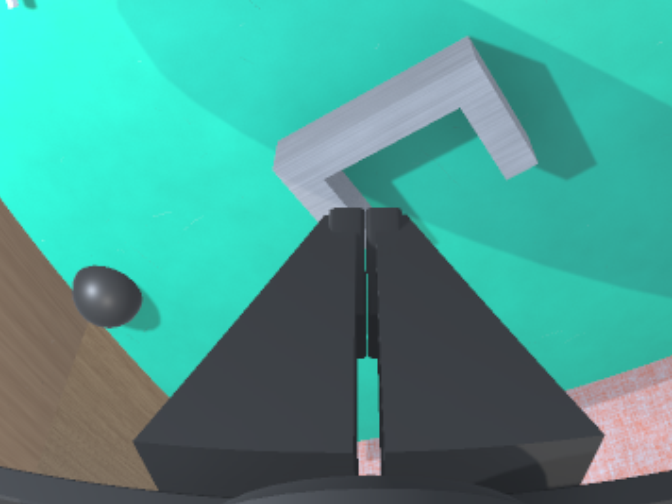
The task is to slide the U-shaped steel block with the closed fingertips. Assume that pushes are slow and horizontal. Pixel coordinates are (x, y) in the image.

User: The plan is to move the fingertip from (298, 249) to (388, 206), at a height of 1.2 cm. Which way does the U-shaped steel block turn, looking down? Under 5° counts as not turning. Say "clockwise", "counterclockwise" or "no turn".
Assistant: counterclockwise
